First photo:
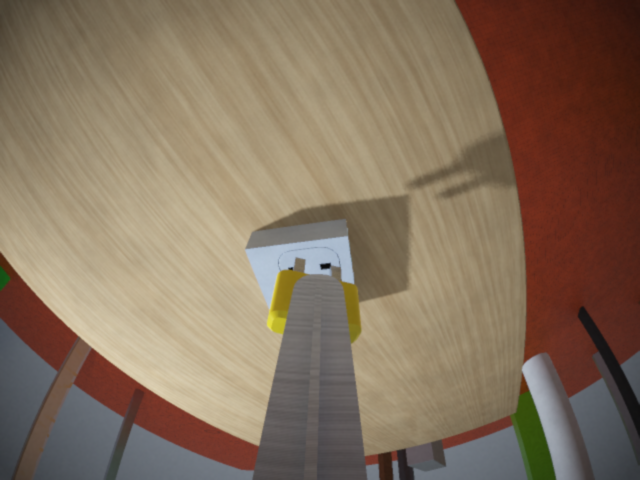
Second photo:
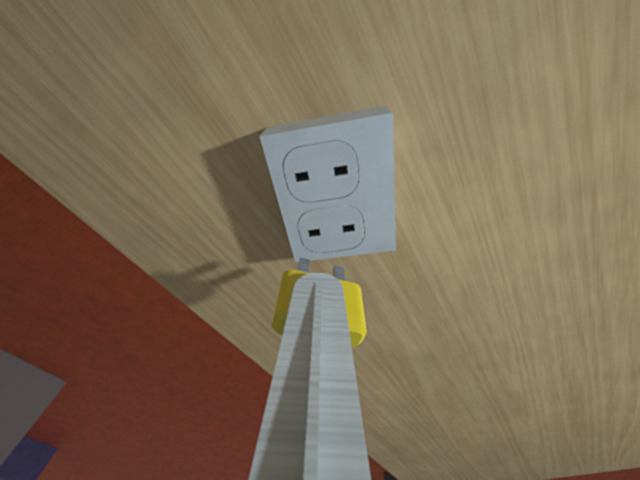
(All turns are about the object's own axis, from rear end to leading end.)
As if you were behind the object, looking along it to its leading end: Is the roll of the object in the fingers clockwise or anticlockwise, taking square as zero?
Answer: Clockwise
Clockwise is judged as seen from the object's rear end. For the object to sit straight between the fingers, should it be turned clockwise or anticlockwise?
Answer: Anticlockwise
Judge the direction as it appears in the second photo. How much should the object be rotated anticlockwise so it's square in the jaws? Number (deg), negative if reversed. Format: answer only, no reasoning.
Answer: 13
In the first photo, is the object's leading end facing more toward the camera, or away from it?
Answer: Away
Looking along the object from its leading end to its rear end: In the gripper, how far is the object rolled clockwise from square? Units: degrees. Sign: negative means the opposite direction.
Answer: -13
